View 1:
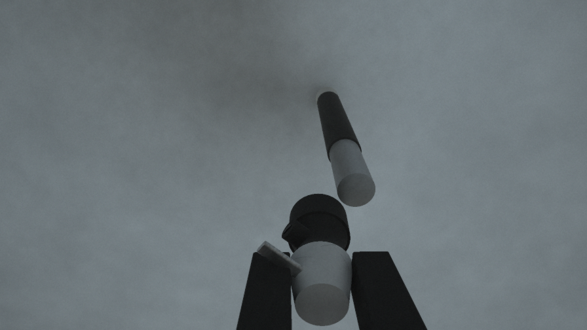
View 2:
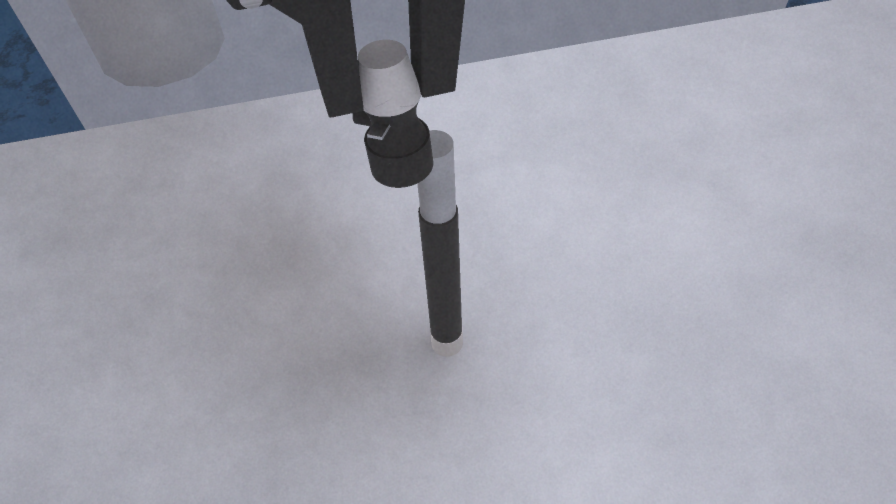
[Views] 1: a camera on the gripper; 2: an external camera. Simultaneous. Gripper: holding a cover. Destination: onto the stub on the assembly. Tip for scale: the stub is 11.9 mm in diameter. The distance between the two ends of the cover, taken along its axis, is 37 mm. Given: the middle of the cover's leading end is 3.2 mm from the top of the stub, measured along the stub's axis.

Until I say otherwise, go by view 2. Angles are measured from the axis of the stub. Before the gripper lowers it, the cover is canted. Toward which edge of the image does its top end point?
Left

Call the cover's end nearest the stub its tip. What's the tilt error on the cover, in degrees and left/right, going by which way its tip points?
2° right

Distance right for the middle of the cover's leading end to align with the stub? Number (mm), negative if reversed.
9.6

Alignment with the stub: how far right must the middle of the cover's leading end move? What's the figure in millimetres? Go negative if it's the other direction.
9.6

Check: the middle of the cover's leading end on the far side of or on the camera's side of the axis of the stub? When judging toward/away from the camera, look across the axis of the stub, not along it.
Camera's side

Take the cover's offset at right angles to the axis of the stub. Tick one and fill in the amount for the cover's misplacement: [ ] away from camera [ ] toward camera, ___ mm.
Toward camera, 10.9 mm
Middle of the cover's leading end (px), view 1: (318,218)
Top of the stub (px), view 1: (356,190)
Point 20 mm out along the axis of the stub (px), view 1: (367,226)
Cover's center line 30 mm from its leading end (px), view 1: (320,283)
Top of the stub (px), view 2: (433,143)
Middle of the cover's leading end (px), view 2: (402,165)
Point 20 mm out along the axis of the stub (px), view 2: (429,90)
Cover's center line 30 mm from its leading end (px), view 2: (386,78)
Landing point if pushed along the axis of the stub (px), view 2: (403,173)
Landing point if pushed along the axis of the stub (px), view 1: (317,213)

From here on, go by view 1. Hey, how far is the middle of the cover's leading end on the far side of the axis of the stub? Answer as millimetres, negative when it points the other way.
5.6

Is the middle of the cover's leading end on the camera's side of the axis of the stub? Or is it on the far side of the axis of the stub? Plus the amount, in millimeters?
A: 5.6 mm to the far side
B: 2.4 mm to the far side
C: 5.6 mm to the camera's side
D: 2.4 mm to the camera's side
A

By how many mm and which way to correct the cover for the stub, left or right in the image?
13.3 mm right

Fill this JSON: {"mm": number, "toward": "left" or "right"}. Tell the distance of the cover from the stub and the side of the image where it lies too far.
{"mm": 13.3, "toward": "left"}
